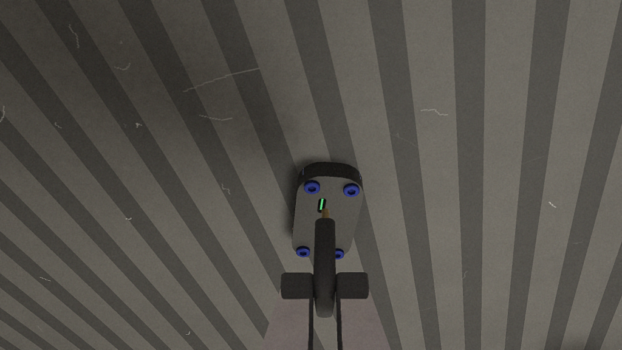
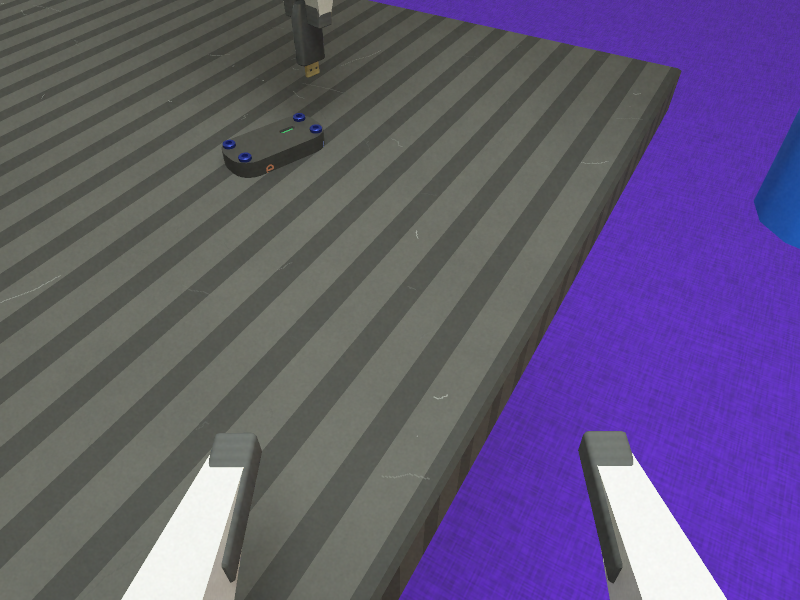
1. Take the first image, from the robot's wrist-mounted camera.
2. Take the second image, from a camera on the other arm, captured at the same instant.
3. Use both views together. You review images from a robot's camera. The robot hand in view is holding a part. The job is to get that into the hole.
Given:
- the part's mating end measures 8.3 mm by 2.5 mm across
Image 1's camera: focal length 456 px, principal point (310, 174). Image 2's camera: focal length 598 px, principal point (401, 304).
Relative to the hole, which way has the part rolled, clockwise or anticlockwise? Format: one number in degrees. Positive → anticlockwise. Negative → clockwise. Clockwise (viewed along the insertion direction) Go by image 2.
7

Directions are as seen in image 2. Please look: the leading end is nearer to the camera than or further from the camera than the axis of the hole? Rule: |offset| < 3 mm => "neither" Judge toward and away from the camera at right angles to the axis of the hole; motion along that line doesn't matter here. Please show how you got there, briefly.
Image 2: leading end at (312, 74), hole at (286, 129)
Image 1: leading end at (325, 216), hole at (321, 205)
Let g be the gap along the axis, d the offset away from image 2's camera, and s the offset to the right in image 2
s ≈ 16.4 mm
In image 2 it looks 24.7 mm out along the axis: 0.87 g + 0.49 d - 0.01 s = 24.7
In image 1 it looks 3.5 mm out along the axis: 0.74 g - 0.4 d - 0.54 s = 3.5
Solving: g = 22.5 mm, d = 10.8 mm
Answer: Further

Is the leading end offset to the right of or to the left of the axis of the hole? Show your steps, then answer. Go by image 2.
Leading end at (312, 74), hole at (286, 129)
Gap along the axis ≈ 22.6 mm
Pushed straight in, it lands at (317, 116)
Its miss has a component of 31.8 px to the right
Scale that way ≈ 1.95 px/mm
Offset = 31.8 / 1.95 = 16.3 mm
Answer: Right
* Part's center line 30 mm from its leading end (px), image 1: (324, 293)
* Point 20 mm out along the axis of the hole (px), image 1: (321, 245)
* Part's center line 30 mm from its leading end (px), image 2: (305, 11)
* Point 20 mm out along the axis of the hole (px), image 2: (281, 92)
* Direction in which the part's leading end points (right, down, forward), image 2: [0.00, 0.71, 0.70]
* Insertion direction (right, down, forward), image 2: [0.00, 0.69, 0.72]
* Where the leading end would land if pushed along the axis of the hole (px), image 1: (324, 170)

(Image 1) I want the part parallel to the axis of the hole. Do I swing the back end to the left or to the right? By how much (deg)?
Right, 1 degree
